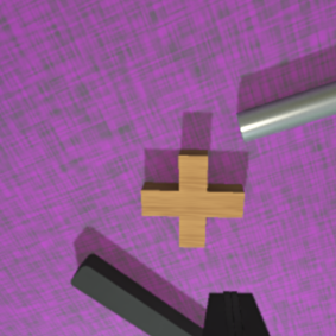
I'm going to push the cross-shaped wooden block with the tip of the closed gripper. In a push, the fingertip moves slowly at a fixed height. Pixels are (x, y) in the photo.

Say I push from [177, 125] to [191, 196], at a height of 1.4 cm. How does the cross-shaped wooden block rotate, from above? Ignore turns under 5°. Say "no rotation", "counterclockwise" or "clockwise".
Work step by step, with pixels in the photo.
In the photo, it goes mostly down.
The center of mass is at [193, 199].
The push's line passes through the center of mass.
Pushing down, through the center of mass, slides it with almost no turn.
Answer: no rotation
